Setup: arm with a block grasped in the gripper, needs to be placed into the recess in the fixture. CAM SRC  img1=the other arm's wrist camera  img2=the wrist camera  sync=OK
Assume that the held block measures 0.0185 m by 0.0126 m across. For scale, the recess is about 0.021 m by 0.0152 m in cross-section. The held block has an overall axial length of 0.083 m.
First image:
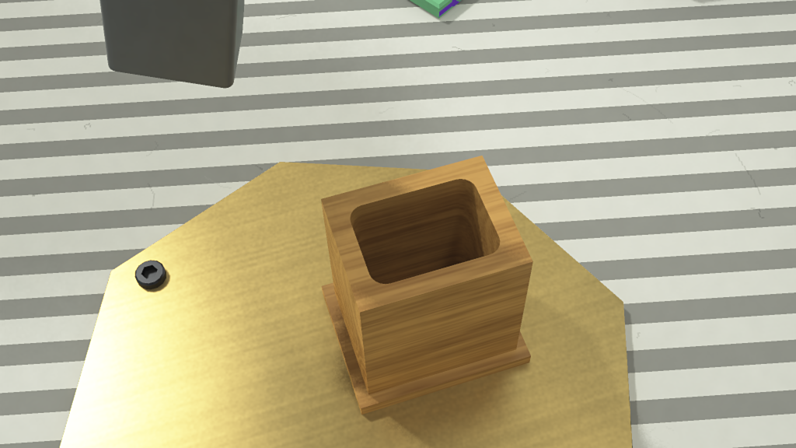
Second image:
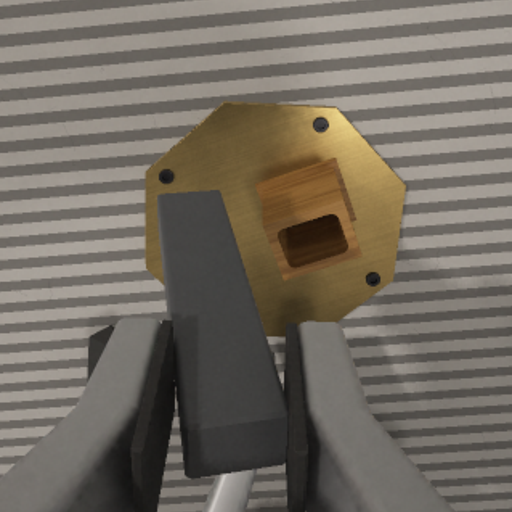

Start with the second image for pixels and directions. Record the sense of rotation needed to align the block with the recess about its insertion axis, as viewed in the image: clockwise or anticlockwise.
anticlockwise
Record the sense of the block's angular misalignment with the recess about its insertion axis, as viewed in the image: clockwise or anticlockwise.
clockwise
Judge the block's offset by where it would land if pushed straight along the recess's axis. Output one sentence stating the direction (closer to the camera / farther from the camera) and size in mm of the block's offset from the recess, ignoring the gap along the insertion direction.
The block is 19.3 mm closer to the camera.
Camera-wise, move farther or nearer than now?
Farther
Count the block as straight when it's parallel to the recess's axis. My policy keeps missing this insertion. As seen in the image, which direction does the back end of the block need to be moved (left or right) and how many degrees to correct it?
Left, 12 degrees
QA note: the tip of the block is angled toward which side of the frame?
Left
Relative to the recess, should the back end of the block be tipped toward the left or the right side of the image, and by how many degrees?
Toward the left side, 12 degrees
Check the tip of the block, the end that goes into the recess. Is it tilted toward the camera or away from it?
Toward the camera
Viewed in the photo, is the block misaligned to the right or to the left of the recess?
Left
